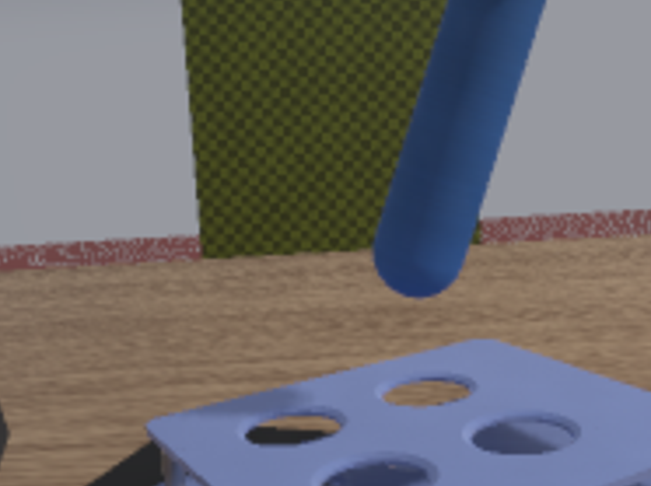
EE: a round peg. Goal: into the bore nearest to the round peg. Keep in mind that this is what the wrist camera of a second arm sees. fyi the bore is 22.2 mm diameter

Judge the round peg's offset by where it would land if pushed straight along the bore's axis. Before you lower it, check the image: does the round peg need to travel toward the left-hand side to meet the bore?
No
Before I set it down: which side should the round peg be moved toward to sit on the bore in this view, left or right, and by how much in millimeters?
Right, 3.5 millimeters
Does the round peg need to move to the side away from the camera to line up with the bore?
Yes
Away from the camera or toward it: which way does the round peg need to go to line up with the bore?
away
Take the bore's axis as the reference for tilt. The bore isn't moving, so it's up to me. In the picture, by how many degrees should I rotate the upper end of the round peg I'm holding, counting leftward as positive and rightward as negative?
21°
